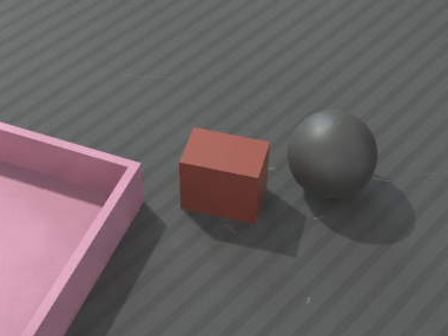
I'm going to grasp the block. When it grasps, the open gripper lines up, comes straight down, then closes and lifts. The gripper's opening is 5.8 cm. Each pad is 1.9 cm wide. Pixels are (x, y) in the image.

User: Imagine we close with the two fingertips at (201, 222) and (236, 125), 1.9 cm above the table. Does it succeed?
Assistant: Yes
